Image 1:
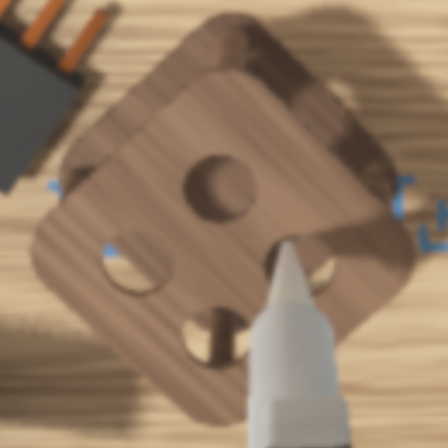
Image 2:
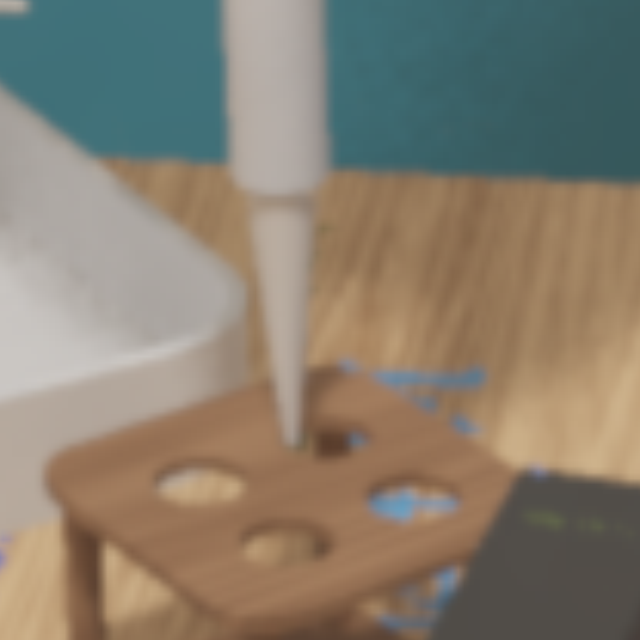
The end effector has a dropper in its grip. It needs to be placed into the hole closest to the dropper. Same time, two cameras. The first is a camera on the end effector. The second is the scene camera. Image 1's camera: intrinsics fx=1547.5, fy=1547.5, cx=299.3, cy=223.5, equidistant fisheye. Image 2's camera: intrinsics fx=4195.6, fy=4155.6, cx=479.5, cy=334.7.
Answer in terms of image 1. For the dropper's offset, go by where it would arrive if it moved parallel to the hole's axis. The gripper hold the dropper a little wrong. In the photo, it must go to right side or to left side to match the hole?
Right side
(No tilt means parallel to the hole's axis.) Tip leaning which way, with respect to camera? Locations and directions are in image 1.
Away from the camera.
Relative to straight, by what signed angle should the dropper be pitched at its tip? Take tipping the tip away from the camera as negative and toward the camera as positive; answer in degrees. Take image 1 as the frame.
+2°
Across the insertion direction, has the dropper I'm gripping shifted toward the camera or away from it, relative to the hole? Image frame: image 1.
It has shifted toward the camera.
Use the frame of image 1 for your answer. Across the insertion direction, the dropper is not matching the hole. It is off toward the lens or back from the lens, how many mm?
Toward the lens, 3.9 mm.
